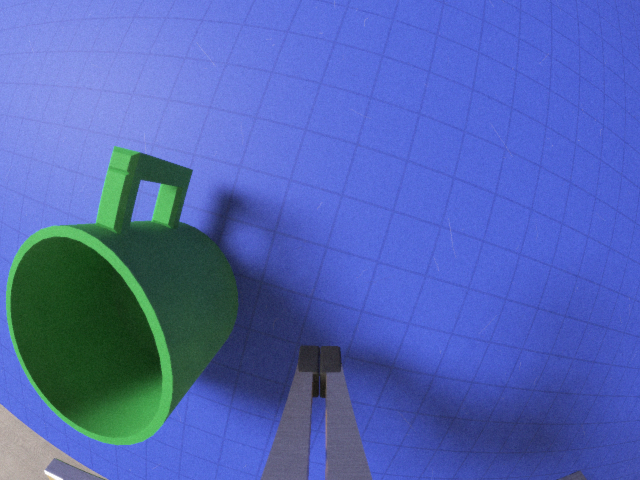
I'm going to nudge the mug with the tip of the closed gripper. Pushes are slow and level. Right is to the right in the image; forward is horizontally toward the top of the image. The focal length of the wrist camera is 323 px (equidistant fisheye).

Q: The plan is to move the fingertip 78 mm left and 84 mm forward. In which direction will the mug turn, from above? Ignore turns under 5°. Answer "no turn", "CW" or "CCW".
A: CCW

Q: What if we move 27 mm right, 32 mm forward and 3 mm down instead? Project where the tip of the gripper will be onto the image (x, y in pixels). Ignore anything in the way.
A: (386, 283)

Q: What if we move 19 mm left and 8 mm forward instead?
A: (275, 340)

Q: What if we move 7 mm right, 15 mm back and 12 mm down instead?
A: (334, 374)

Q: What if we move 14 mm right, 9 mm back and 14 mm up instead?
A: (355, 392)

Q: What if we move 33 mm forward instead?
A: (319, 282)

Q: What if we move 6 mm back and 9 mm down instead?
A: (320, 361)

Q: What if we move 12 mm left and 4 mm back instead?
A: (291, 365)
